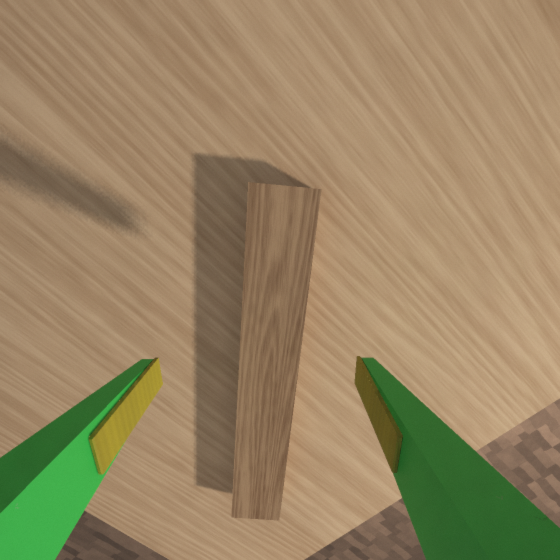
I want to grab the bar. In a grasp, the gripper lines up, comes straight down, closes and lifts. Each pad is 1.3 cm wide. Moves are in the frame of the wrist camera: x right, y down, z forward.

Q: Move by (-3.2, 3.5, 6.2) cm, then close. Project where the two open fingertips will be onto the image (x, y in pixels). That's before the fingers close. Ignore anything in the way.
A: (156, 389) and (279, 388)

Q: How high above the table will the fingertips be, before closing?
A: 1.0 cm

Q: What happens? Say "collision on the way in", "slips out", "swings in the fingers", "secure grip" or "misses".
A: collision on the way in

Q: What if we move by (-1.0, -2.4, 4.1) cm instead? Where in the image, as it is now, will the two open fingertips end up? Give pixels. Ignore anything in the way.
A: (178, 305) and (318, 304)

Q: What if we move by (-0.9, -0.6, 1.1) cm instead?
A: (153, 348) and (329, 347)

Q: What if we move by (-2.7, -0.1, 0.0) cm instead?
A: (97, 368) and (290, 367)

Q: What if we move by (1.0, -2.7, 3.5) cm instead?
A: (208, 300) and (354, 298)
